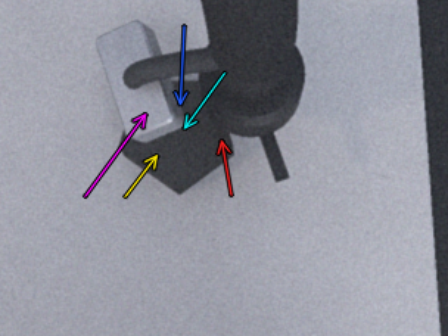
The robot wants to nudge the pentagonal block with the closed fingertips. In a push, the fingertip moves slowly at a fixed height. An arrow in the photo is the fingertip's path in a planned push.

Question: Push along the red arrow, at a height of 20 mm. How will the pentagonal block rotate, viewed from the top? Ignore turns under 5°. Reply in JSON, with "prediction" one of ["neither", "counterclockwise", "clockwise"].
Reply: {"prediction": "counterclockwise"}
